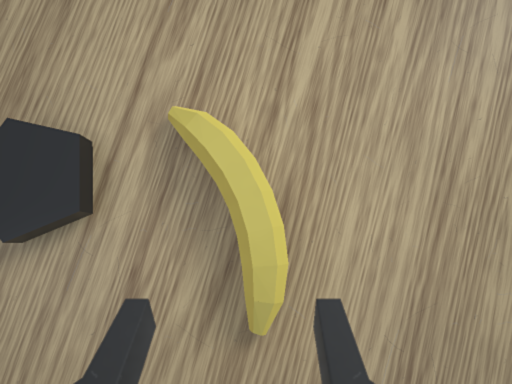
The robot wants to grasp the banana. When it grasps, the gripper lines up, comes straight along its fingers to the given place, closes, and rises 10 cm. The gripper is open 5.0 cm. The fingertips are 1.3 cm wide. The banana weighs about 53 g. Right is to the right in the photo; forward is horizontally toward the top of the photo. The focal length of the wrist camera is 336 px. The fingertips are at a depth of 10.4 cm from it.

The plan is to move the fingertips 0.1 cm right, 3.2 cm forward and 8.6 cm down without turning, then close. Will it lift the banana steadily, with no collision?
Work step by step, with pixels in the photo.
Open fingertips: (206, 225) and (292, 224)
Their height above the table: 1.1 cm
Way in: clear.
The fingers overlap it by 2.1 cm from their tips.
Width at the pads: 2.8 cm
Once gripped, the pads press on it about 10° from head-on.
Weight: about 53 g
Center of mass: (241, 203)
The pads can hold that.
Answer: Yes.

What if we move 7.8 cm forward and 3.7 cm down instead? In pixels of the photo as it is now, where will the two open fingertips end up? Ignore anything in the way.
(187, 116) and (297, 115)

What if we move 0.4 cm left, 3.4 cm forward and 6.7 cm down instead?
(190, 219) and (286, 218)
